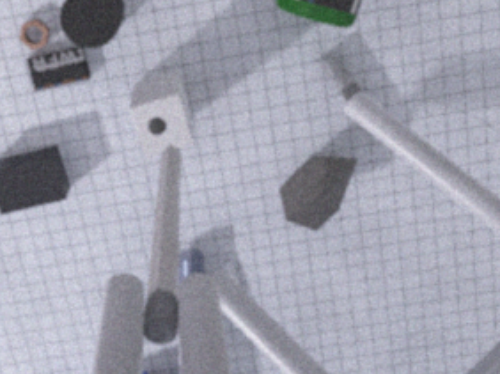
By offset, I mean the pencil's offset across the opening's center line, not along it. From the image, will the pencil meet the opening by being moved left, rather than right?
Yes
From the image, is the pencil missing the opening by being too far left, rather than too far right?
No
